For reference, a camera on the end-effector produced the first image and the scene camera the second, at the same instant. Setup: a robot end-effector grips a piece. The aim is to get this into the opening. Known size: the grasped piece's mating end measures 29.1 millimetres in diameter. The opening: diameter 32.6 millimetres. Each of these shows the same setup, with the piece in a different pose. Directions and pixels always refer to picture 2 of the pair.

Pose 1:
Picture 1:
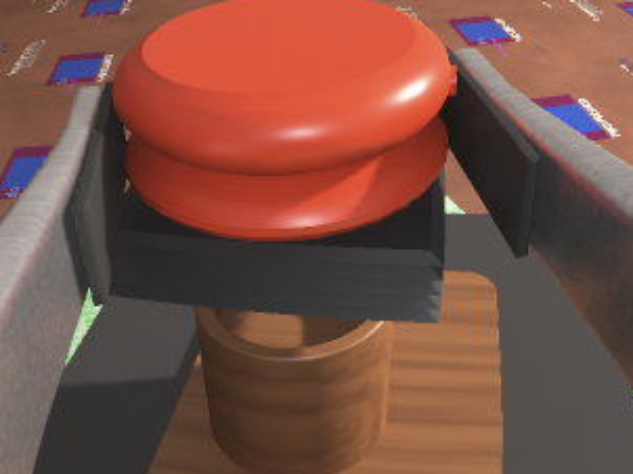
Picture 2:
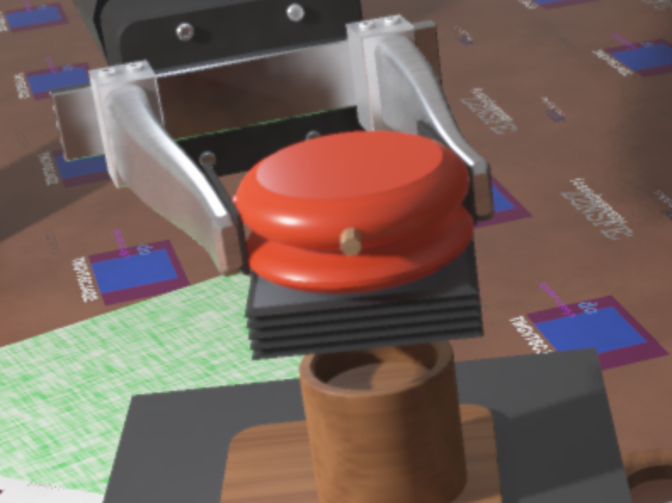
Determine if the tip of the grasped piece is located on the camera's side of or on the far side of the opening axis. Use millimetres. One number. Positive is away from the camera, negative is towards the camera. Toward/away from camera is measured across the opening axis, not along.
0.0

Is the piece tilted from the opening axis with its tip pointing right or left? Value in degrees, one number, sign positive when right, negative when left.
0

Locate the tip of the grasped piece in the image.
(373, 340)

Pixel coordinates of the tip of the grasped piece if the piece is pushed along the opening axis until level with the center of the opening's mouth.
(375, 358)

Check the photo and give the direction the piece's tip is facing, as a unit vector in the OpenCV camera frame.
[0.08, 0.89, 0.45]

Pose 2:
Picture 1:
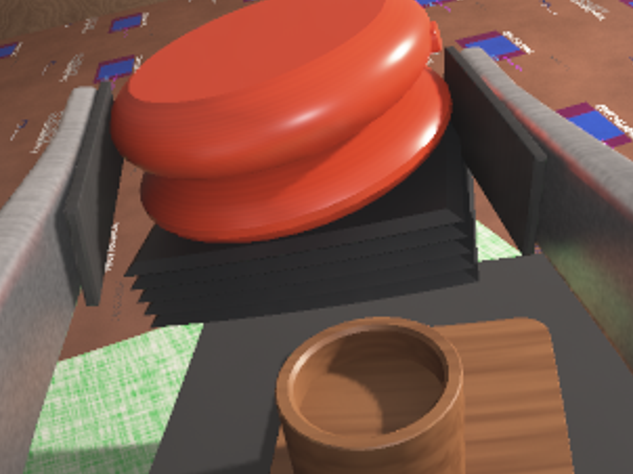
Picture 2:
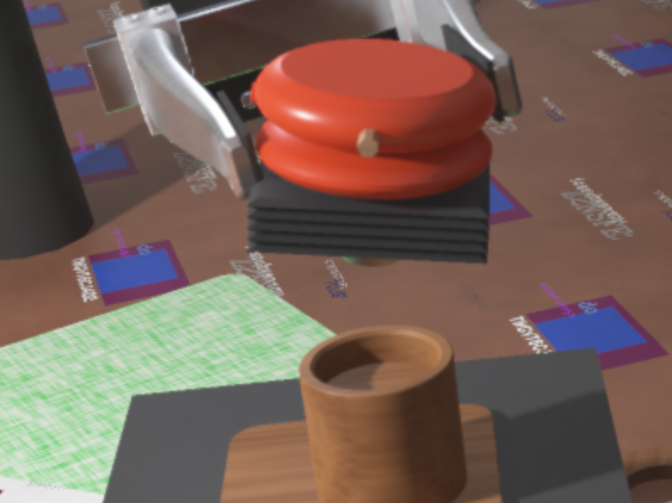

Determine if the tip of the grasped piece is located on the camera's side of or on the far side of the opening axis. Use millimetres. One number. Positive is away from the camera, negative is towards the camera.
-1.6

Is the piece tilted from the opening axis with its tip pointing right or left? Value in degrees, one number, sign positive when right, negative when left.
-8

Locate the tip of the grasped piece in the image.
(371, 254)

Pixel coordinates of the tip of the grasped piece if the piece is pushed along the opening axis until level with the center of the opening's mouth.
(385, 360)

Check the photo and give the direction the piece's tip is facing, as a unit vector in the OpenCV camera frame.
[-0.06, 0.89, 0.45]

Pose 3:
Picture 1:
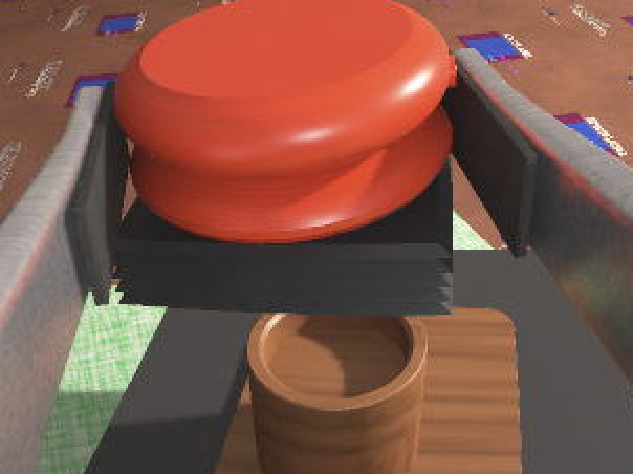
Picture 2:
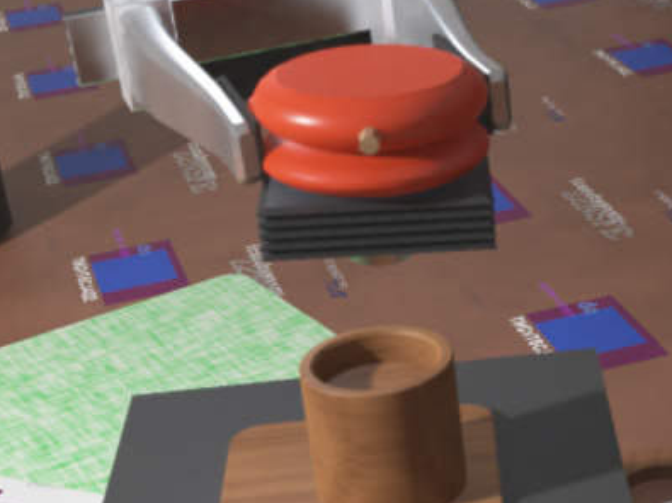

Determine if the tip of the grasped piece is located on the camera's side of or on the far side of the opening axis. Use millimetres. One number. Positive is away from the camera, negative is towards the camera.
5.8

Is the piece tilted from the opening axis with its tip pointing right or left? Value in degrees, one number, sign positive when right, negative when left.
-3

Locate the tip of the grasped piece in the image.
(382, 254)

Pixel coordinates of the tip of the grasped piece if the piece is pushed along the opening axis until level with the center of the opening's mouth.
(393, 346)

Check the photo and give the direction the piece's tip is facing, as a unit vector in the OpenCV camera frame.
[0.03, 0.90, 0.43]

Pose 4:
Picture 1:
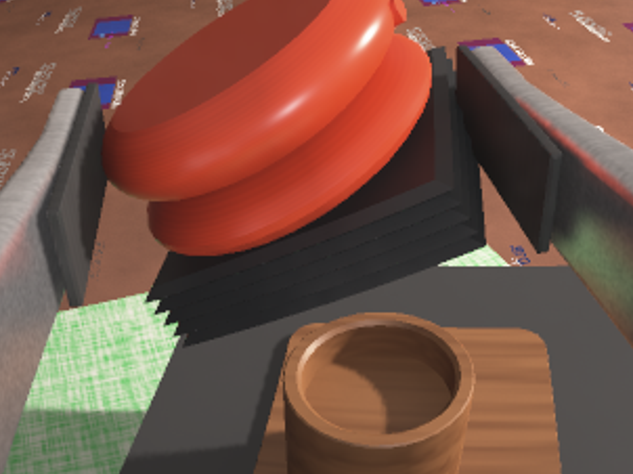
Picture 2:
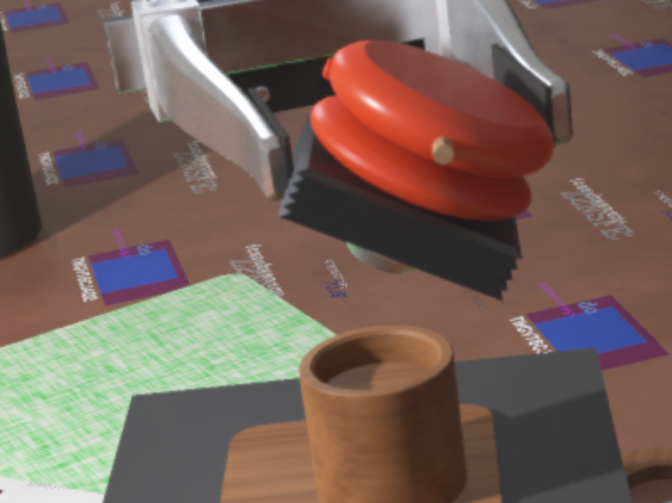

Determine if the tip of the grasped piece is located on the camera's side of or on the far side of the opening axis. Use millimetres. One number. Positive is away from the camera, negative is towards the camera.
-3.9

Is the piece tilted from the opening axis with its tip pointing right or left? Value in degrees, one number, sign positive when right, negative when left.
-28

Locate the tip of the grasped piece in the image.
(379, 258)

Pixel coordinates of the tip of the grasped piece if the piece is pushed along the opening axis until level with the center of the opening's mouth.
(392, 363)

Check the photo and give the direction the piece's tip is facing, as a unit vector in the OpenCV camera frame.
[-0.40, 0.85, 0.35]

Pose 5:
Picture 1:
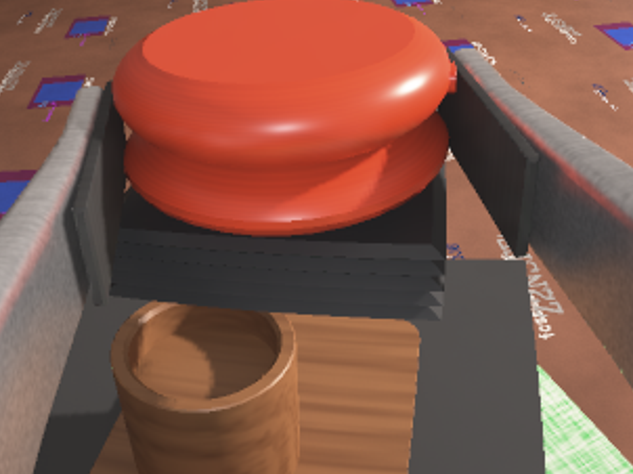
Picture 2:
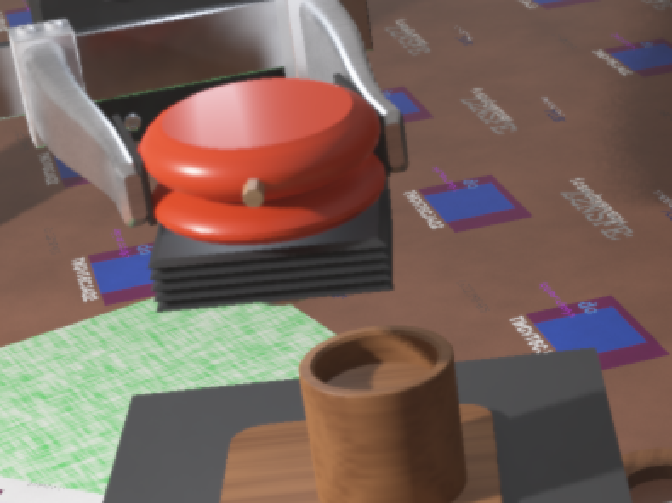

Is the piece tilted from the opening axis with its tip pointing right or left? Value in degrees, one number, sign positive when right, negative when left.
0

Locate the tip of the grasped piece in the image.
(284, 292)

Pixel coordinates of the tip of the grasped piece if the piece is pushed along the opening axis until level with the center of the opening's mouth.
(296, 367)

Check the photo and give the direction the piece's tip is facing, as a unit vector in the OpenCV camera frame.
[0.07, 0.87, 0.49]

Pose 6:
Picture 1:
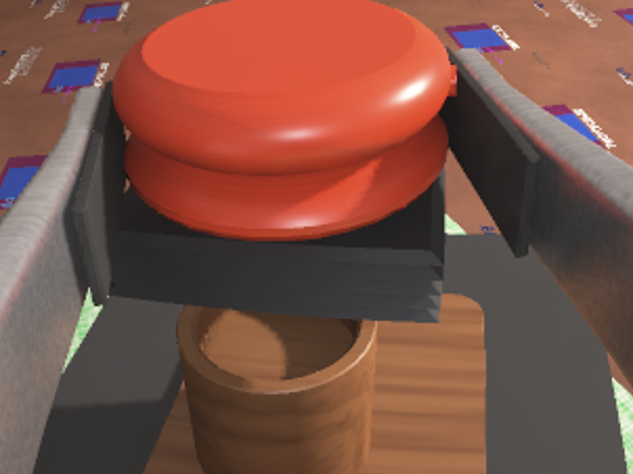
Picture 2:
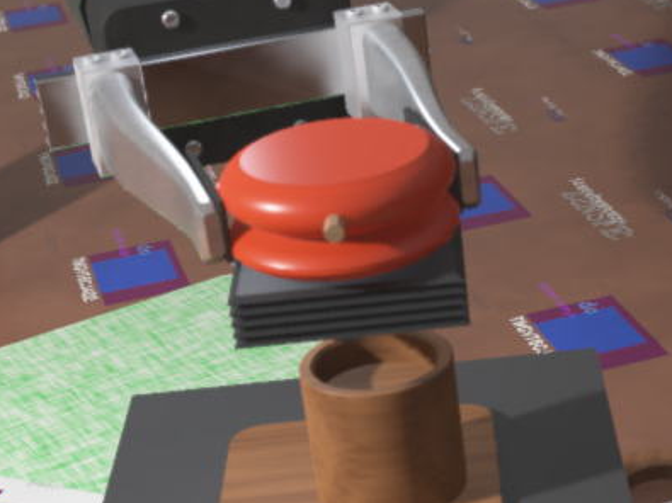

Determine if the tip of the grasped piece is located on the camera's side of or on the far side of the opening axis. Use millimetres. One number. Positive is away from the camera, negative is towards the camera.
-3.7

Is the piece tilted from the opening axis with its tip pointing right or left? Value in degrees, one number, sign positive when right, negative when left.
0

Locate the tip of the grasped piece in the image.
(359, 329)

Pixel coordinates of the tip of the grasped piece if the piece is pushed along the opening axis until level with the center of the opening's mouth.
(364, 366)

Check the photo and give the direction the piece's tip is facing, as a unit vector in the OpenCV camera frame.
[0.08, 0.89, 0.45]
